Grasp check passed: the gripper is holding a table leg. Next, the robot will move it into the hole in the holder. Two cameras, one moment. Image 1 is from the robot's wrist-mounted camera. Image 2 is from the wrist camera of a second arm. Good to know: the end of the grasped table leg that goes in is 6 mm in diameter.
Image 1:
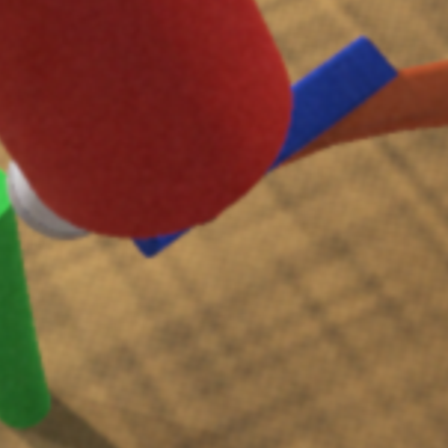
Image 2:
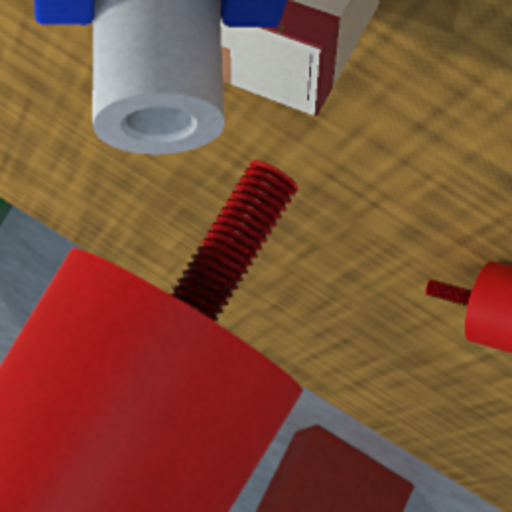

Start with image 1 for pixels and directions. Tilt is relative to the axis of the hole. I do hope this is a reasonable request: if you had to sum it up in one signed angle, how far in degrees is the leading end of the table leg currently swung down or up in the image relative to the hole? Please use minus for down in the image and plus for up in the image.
-18°
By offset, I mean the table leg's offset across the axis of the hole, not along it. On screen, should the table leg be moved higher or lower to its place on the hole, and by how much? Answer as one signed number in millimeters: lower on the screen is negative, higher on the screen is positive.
+8.9 mm
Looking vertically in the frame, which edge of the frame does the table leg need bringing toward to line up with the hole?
The top edge
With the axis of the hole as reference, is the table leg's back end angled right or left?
left
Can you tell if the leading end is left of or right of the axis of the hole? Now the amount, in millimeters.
8.0 mm right
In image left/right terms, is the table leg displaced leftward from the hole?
No
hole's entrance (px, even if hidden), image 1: (104, 136)
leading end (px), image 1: (199, 202)
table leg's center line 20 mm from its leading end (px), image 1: (143, 104)
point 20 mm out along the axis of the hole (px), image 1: (149, 84)
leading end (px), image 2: (274, 174)
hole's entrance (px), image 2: (158, 125)
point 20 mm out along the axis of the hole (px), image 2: (161, 303)
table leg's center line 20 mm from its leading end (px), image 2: (174, 338)
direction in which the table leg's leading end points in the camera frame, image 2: [0.53, -0.84, 0.11]
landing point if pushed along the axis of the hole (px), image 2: (271, 120)
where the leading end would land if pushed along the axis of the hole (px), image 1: (183, 215)
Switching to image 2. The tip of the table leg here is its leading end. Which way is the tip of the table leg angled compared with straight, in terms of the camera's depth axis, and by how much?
Toward the camera, 10°
